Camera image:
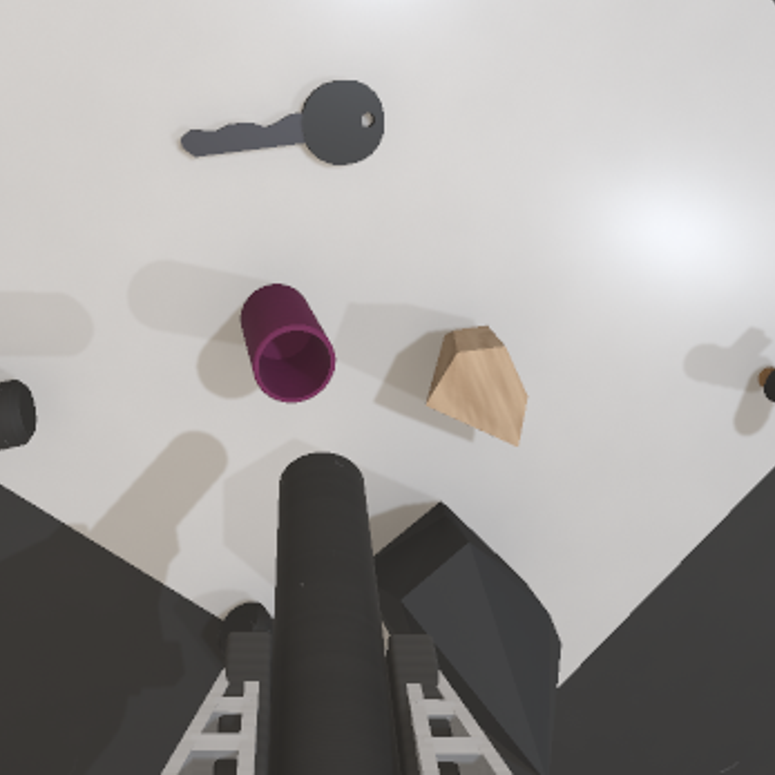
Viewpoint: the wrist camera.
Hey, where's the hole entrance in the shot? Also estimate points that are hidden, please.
[294, 365]
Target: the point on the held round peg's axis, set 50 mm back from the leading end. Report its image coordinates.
[332, 739]
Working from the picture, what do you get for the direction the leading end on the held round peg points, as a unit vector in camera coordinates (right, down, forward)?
[0.01, -0.39, 0.92]
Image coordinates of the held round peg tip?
[321, 479]
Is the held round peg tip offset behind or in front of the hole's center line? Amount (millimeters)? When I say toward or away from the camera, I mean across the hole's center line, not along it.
behind, 13.2 mm
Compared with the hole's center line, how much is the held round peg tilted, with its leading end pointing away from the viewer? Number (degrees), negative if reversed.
-6
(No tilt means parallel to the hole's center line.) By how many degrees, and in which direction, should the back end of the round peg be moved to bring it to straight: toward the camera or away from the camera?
6°, toward the camera
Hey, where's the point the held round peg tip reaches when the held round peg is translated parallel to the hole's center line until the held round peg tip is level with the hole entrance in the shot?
[298, 415]
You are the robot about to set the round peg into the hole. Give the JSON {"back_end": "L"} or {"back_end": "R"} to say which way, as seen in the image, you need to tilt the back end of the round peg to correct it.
{"back_end": "R"}
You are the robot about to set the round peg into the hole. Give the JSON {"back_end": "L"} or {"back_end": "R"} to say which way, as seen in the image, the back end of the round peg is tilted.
{"back_end": "L"}
